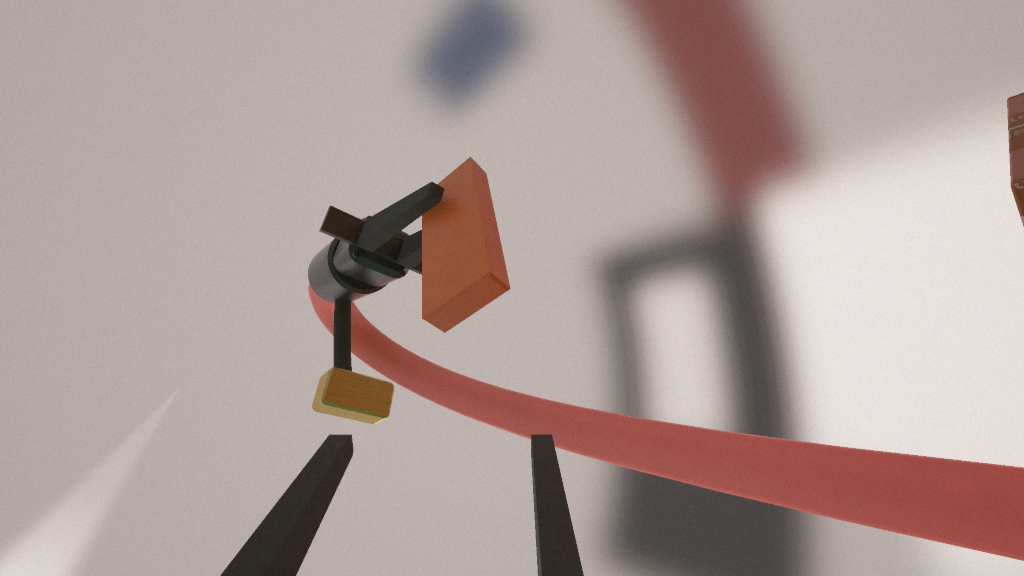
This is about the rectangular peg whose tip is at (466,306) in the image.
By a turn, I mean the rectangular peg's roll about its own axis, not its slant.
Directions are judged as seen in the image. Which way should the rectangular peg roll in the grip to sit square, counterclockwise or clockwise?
Counterclockwise
